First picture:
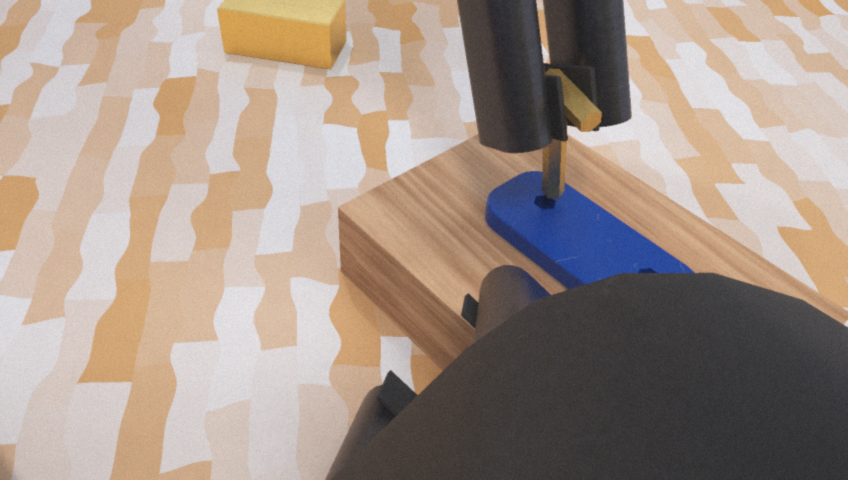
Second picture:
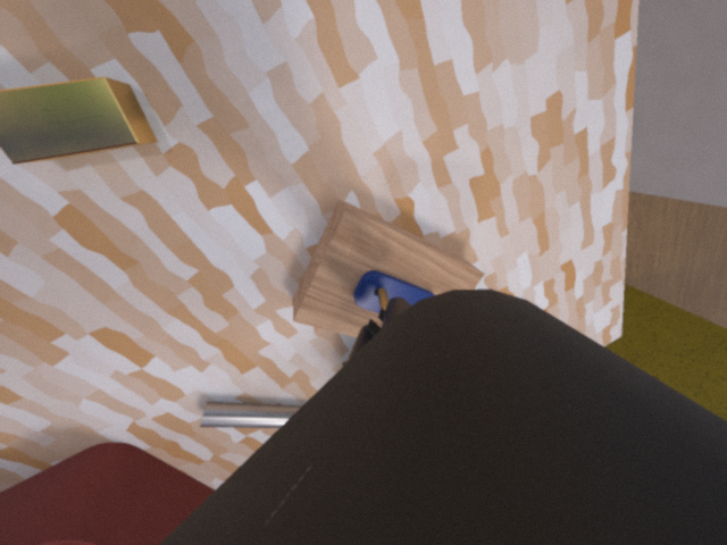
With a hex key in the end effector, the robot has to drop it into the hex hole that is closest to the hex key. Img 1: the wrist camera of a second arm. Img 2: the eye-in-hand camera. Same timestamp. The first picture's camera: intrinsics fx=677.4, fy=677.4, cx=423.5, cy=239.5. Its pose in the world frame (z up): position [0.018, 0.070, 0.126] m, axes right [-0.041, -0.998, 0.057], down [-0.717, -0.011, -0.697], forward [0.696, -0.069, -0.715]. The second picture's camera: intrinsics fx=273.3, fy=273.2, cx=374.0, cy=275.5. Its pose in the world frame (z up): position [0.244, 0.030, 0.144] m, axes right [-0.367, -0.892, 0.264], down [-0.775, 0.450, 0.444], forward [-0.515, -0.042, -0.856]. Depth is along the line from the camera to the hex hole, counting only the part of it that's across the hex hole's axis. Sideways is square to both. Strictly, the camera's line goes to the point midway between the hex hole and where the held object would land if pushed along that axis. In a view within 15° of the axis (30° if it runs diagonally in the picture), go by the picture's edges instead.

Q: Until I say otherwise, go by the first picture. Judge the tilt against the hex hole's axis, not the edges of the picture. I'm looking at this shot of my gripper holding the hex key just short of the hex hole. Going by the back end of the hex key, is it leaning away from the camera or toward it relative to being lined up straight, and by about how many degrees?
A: Toward the camera, 13°
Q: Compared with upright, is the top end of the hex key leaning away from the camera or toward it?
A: toward
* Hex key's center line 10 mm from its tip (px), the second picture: (384, 302)
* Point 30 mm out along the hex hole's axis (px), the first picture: (568, 107)
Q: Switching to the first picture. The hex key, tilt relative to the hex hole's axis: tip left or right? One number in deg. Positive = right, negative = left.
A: 8
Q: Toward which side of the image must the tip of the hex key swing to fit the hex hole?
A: Left
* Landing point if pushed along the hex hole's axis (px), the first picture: (551, 198)
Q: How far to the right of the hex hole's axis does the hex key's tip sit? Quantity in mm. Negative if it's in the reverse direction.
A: 1
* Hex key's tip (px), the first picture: (553, 191)
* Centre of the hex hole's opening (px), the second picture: (378, 292)
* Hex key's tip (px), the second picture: (381, 290)
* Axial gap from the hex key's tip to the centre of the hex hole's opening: 2 mm
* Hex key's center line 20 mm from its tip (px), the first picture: (554, 140)
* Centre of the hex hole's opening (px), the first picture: (544, 202)
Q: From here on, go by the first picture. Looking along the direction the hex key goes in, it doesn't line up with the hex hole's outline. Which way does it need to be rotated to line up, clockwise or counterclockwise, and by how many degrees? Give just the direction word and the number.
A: counterclockwise 15
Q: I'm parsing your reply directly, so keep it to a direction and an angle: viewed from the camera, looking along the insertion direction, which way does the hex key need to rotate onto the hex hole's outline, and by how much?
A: counterclockwise 15°
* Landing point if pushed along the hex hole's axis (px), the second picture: (380, 288)
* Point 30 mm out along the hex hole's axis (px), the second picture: (394, 320)
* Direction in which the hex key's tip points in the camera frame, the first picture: [0.14, 0.56, 0.82]
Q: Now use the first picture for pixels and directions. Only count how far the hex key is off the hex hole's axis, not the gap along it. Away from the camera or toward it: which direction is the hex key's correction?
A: Toward the camera.
